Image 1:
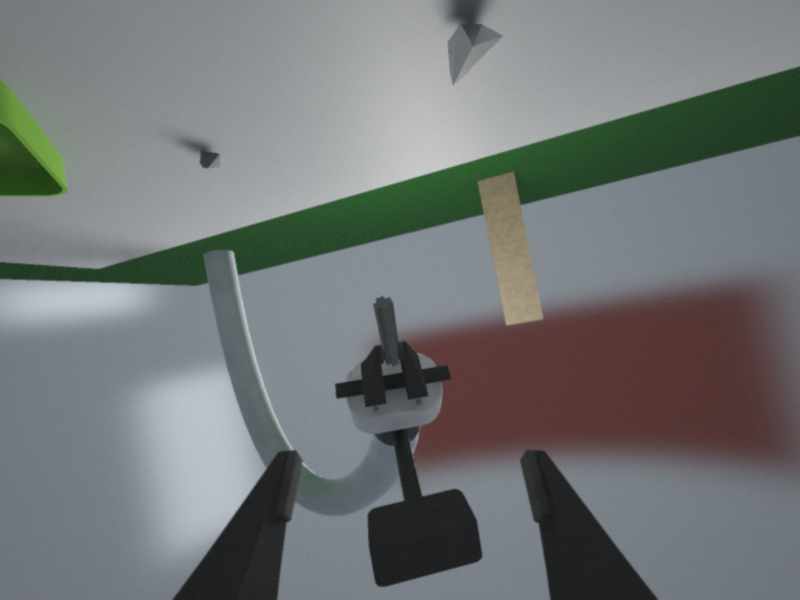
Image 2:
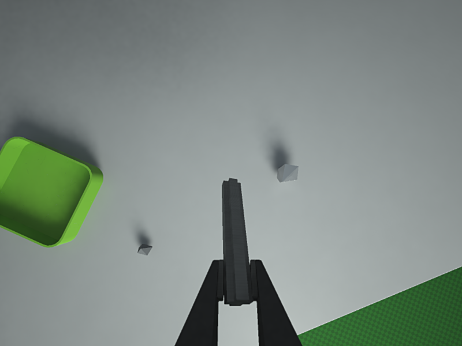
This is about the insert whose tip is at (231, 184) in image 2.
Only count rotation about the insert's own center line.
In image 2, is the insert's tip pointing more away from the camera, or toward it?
away

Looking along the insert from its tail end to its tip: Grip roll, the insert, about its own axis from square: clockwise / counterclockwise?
clockwise

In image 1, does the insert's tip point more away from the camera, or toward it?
toward
